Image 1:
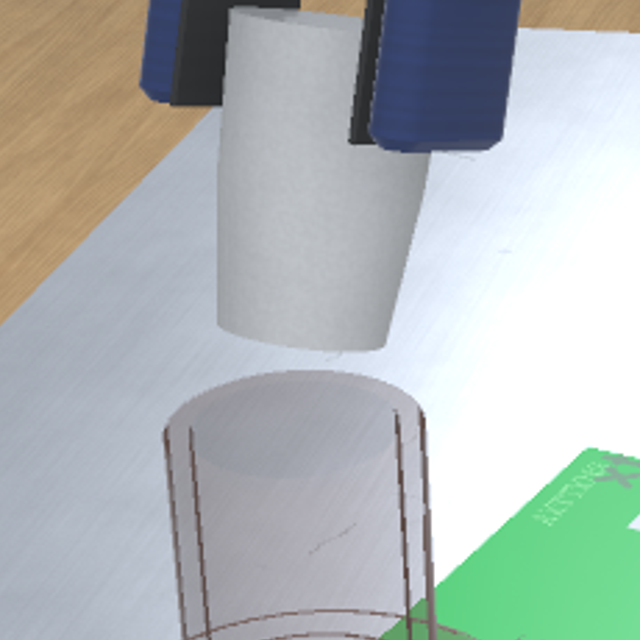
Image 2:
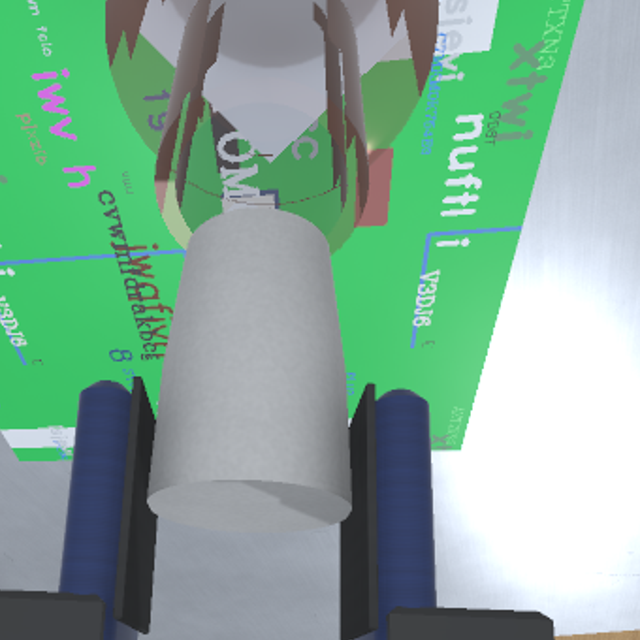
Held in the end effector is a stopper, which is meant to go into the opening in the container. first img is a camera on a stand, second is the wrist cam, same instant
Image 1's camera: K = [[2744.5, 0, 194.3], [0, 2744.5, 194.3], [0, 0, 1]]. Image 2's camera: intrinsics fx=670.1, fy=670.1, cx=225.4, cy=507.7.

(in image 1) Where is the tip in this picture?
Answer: (301, 333)
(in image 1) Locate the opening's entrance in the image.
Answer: (294, 427)
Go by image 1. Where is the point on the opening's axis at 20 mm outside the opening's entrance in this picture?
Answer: (283, 280)
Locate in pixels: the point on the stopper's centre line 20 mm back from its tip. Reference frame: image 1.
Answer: (321, 173)
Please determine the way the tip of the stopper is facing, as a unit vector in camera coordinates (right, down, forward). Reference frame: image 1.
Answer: [-0.12, 0.98, 0.14]
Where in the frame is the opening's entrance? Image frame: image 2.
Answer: (260, 192)
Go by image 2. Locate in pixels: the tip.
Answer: (257, 256)
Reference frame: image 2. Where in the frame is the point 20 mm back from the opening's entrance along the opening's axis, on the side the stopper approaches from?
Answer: (255, 277)
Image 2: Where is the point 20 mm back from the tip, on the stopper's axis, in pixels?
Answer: (253, 381)
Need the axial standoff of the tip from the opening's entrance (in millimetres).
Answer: 11.8
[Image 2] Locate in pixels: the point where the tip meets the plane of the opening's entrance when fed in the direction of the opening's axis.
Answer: (260, 208)
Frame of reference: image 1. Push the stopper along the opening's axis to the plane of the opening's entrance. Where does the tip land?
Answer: (307, 418)
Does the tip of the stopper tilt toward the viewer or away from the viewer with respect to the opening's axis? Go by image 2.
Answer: Toward
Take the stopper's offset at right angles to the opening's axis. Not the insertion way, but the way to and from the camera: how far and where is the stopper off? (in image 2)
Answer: 2.7 mm too far from the camera
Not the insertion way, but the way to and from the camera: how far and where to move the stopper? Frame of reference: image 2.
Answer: 2.7 mm closer to the camera
